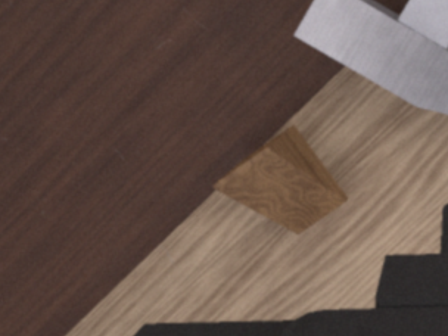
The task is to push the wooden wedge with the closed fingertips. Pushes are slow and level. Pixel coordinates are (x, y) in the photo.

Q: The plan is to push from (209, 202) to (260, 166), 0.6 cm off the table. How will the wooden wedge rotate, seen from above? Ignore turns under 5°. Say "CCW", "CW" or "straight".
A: CW

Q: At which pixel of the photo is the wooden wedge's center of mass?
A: (281, 177)

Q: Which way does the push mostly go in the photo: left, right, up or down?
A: right
